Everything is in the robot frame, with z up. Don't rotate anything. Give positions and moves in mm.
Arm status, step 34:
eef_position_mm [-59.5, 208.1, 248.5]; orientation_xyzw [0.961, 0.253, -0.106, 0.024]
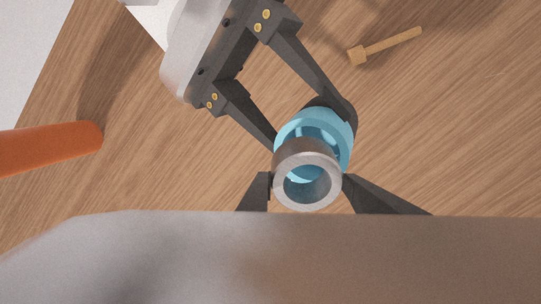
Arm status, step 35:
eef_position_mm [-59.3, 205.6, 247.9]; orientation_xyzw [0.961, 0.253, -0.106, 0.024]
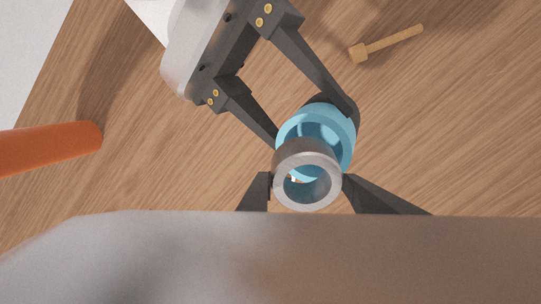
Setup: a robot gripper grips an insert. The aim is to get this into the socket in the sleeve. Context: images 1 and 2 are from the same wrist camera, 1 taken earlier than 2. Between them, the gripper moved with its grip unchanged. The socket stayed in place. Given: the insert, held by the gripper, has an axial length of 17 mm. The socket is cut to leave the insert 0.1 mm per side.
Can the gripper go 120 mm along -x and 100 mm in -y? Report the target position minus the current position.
[-120.0, -100.0, 0.0]
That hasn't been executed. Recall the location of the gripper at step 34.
[-59.5, 208.1, 248.5]
